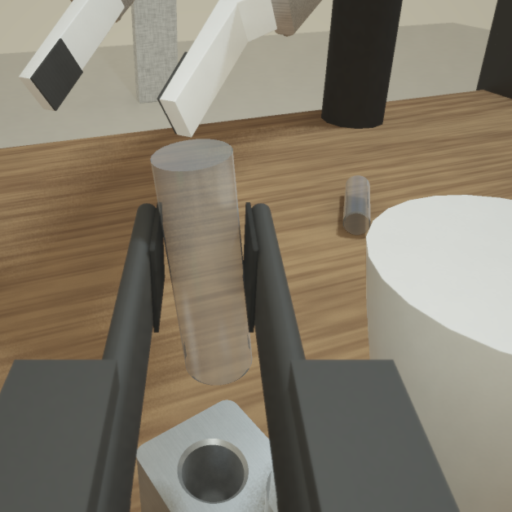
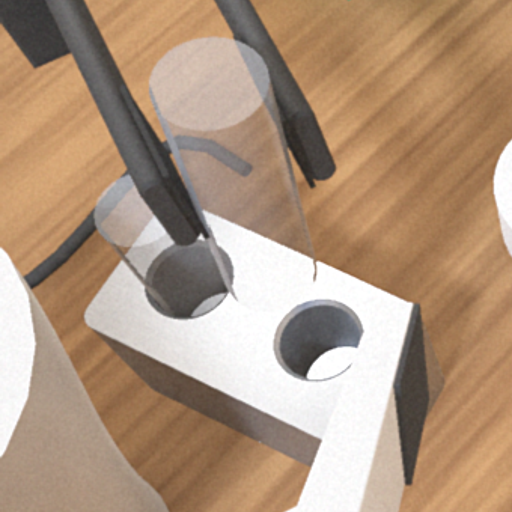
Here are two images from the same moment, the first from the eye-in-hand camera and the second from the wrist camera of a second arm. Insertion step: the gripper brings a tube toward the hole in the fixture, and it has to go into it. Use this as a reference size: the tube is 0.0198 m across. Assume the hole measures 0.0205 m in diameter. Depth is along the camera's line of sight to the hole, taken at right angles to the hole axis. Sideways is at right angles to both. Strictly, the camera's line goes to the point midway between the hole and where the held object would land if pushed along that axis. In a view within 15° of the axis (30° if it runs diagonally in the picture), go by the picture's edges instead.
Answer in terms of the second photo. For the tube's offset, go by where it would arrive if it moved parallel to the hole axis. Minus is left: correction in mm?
1.6 mm
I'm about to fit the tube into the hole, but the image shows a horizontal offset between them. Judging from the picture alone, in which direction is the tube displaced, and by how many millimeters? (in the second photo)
Left, 1.6 mm.
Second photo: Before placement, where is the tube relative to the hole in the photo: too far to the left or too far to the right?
It's too far to the left.
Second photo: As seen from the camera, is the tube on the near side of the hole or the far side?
near
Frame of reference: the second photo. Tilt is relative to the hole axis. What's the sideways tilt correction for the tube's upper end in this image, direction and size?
Left, 6.4°
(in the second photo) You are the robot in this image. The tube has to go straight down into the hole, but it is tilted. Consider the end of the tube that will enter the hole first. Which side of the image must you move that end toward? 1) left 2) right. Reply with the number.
2
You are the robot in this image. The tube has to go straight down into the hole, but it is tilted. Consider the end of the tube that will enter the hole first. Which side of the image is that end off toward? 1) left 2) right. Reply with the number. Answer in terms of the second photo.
1
